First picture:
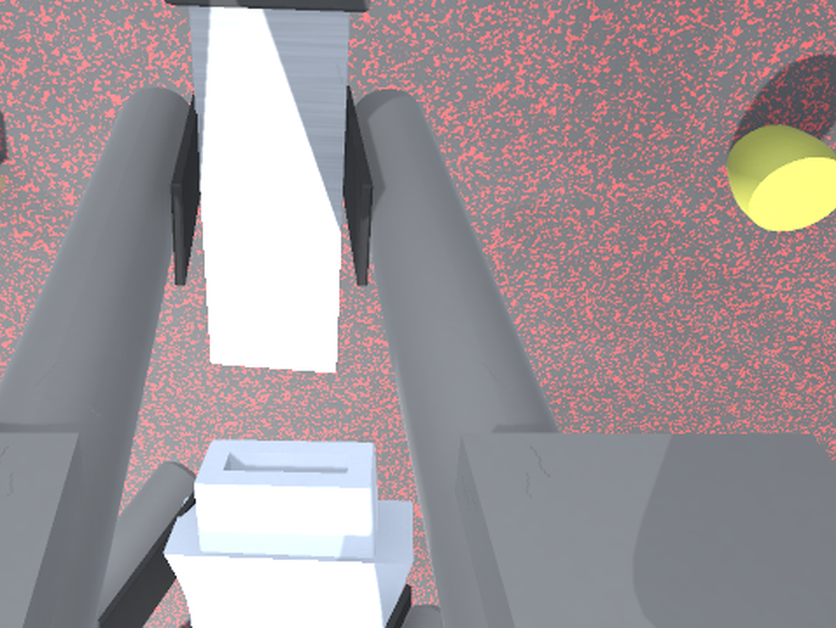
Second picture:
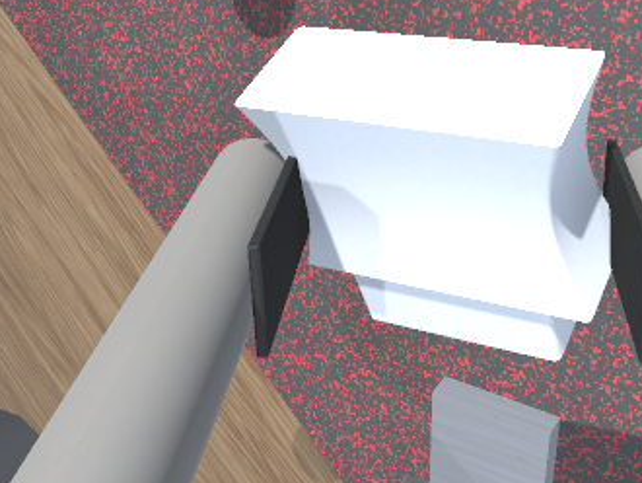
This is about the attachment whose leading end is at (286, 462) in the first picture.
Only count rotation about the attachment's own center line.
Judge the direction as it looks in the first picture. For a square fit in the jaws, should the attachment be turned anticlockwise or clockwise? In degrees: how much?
clockwise, 23°
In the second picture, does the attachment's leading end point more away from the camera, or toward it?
away
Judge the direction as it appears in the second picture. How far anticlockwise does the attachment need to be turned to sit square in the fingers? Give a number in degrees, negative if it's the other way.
23
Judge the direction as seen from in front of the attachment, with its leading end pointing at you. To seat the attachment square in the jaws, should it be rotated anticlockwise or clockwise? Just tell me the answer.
clockwise
